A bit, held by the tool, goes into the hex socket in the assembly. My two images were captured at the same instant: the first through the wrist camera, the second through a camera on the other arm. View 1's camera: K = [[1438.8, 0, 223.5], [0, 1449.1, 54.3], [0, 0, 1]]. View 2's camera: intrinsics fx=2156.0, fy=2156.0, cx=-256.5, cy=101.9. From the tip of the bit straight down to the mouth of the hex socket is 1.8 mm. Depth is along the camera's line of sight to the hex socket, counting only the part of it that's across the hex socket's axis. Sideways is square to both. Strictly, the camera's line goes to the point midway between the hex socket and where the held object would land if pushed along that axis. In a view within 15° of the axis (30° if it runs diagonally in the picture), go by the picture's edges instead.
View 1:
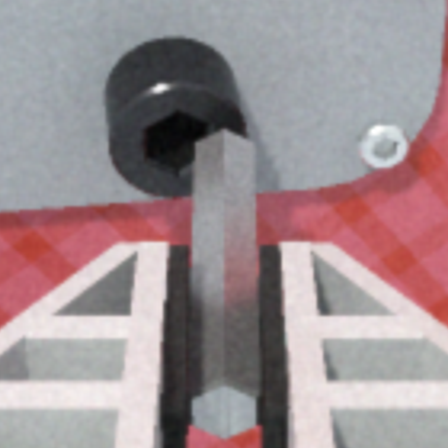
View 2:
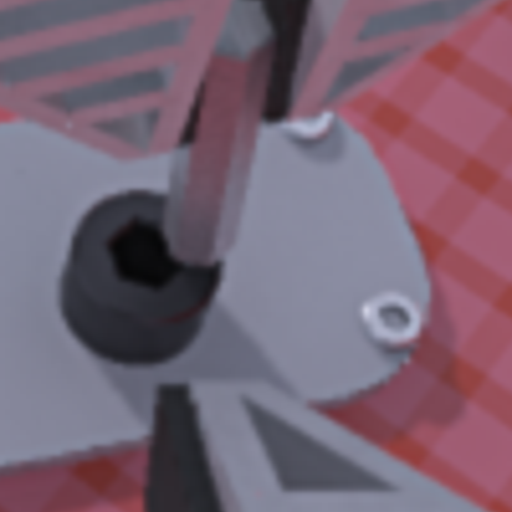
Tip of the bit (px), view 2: (198, 237)
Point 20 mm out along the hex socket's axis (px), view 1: (201, 287)
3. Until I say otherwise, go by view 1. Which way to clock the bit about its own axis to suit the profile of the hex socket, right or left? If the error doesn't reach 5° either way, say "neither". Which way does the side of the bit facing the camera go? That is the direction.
neither
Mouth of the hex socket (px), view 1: (178, 143)
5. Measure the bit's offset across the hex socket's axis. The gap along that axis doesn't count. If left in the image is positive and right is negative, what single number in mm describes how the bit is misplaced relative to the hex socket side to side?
-3.9 mm
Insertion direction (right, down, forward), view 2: [-0.02, 0.54, 0.84]
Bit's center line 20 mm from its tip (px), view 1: (224, 300)
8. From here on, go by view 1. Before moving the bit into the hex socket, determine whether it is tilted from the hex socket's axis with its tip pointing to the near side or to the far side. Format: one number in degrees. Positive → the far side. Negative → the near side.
+1
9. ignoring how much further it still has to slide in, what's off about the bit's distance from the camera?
it's too far
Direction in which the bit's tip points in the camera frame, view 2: [0.10, 0.52, 0.85]
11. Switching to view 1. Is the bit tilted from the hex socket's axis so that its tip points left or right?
Right
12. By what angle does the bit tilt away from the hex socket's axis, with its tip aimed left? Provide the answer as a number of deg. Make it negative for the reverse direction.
-7
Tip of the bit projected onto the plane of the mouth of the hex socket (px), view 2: (194, 247)
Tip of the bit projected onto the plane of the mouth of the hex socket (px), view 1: (221, 143)
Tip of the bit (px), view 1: (224, 154)
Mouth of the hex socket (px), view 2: (148, 253)
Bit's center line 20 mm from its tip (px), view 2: (219, 112)
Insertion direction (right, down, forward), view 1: [-0.12, -0.52, 0.85]
